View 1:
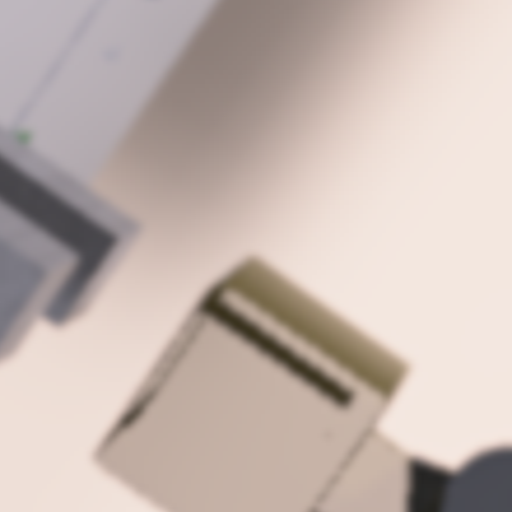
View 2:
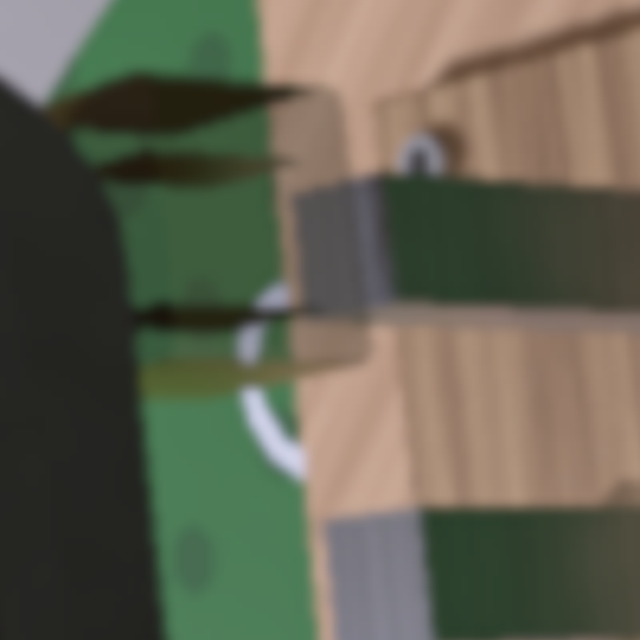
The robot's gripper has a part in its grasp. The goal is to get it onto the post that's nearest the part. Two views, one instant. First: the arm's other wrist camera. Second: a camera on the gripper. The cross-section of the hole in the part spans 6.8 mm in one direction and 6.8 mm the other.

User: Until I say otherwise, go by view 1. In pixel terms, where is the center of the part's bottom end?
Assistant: (173, 353)
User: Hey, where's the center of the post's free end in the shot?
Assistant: (102, 277)
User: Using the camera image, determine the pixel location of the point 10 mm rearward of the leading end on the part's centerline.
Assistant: (317, 454)
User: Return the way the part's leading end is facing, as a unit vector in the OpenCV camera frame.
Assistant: [-0.82, -0.58, -0.04]
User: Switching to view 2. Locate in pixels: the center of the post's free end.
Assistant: (342, 247)
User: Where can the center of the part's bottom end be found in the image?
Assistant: (268, 247)
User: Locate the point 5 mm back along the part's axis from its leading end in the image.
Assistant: (185, 243)
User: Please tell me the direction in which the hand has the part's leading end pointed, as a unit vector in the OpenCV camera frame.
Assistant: [0.82, 0.10, 0.57]
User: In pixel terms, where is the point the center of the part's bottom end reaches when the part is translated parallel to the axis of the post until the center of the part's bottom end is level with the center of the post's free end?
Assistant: (360, 252)
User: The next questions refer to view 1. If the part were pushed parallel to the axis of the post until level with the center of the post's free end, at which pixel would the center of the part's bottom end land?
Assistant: (89, 294)
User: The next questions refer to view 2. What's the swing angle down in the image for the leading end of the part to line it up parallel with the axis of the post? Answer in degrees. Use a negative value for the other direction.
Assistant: 0
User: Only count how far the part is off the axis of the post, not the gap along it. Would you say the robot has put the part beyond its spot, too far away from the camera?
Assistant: No
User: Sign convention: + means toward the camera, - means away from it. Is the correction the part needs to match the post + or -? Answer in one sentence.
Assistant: The correction is -.
